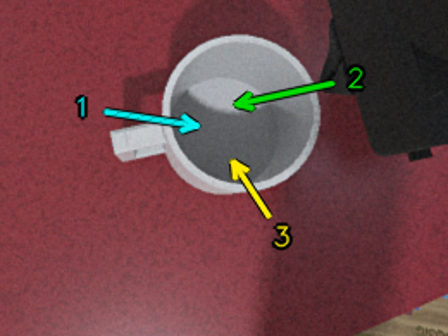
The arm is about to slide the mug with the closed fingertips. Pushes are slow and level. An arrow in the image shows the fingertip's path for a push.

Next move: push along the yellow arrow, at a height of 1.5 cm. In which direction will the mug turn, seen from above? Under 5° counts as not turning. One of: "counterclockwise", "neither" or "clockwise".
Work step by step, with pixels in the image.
The push goes from (268, 215) to (233, 162).
In the image, it goes mostly up.
The center of mass is at (219, 127). Projected to the push's height, it's at (215, 132).
The push's line passes through the center of mass.
Pushing up, through the center of mass, slides it with almost no turn.
Answer: neither
